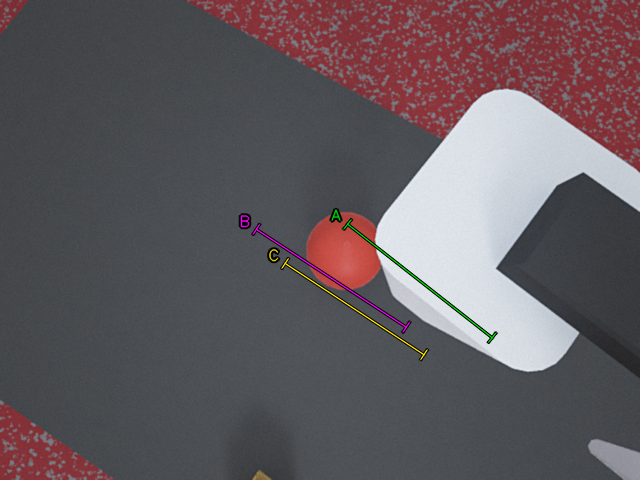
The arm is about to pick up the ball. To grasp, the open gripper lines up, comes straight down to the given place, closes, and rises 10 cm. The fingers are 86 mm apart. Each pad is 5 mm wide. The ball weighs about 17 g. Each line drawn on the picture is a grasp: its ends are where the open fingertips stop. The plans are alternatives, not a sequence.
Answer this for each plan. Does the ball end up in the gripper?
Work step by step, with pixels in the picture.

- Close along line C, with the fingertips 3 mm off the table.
Open fingertips: [285, 263] and [423, 354]
Way in: clear.
The fingers overlap it by 20 mm from their tips.
They only catch its edge, so the first finger pushes it aside.
Answer: No

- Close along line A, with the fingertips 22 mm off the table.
Open fingertips: [347, 224] and [492, 337]
Way in: a finger hits the ball at [346, 221].
Answer: No
